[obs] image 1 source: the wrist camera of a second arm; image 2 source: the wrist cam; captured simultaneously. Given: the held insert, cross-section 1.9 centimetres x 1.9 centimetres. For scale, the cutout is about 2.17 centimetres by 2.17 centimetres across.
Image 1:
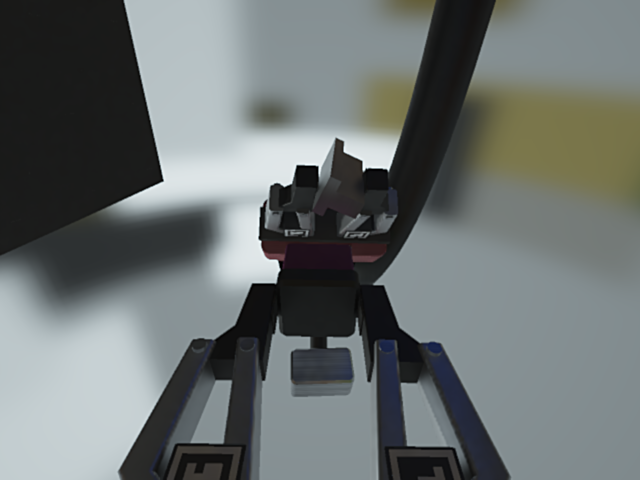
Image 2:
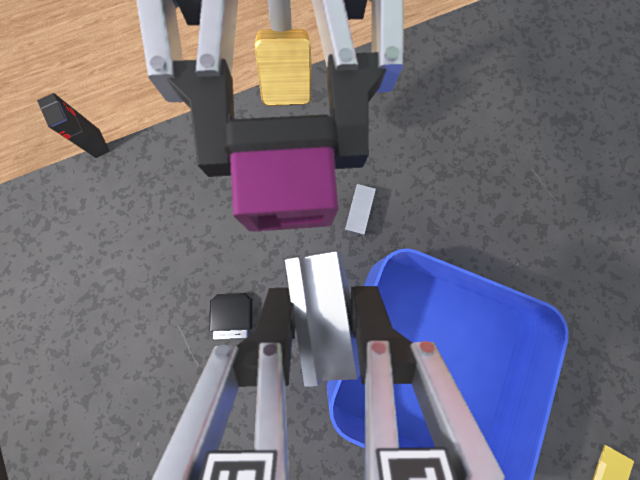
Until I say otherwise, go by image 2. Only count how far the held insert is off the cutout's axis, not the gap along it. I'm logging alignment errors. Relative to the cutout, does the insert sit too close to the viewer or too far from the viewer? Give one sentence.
It sits too far from the viewer.

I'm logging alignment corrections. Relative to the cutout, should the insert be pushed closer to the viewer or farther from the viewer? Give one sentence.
It should be pushed closer to the viewer.

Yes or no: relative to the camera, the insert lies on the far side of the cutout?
Yes

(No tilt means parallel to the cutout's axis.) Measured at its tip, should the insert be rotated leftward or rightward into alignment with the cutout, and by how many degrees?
Rightward, 5°

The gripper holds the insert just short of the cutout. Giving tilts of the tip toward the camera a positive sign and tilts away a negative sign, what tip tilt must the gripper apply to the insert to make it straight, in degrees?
-2°

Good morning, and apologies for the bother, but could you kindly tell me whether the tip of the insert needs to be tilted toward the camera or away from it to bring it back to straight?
Away

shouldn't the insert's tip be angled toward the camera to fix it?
no

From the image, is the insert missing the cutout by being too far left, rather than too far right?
No
